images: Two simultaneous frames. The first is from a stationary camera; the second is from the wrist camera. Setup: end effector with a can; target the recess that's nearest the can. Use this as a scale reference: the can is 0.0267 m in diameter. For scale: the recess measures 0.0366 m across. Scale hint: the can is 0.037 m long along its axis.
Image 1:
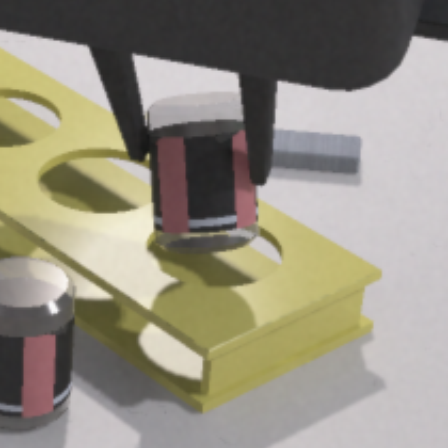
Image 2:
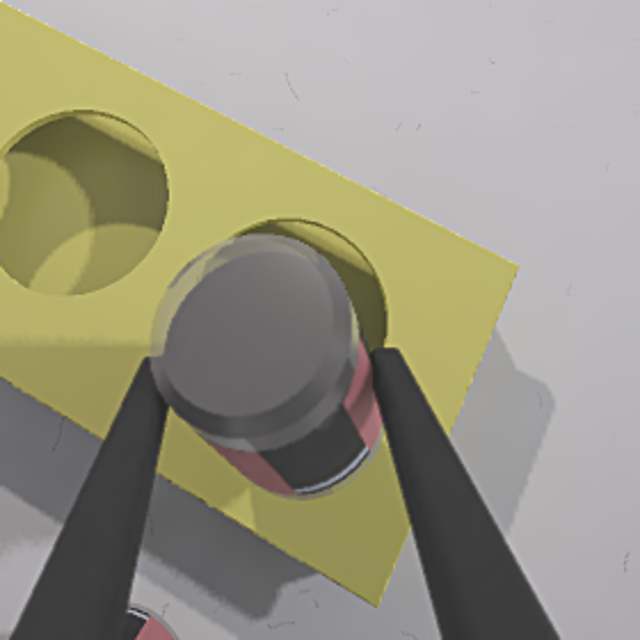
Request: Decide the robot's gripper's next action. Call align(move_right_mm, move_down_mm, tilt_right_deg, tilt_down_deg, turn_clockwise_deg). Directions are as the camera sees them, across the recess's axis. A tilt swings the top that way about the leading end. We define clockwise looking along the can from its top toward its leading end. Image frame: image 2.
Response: align(-2.5, -15.8, 14, 16, 0)
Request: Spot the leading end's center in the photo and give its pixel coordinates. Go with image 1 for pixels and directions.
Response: (207, 244)
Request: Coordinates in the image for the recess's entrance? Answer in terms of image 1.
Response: (214, 249)
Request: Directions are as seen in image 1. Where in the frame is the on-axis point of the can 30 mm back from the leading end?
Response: (200, 128)
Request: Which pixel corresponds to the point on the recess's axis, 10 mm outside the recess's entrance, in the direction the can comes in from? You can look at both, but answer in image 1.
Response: (217, 217)
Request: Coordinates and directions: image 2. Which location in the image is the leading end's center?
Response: (305, 411)
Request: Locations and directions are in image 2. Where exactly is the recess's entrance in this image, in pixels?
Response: (288, 317)
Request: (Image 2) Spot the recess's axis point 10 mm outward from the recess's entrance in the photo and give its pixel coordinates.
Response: (289, 311)
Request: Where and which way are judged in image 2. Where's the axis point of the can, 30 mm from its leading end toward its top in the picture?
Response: (259, 343)
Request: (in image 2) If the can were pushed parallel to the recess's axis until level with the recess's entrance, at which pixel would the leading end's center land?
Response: (303, 411)
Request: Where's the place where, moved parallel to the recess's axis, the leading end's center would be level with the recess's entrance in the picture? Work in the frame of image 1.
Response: (203, 281)
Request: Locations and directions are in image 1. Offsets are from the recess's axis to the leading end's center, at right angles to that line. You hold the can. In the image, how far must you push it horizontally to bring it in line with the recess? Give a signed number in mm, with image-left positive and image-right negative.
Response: -2.0 mm
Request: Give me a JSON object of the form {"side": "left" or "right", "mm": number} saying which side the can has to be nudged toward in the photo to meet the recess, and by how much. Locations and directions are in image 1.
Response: {"side": "right", "mm": 2.0}
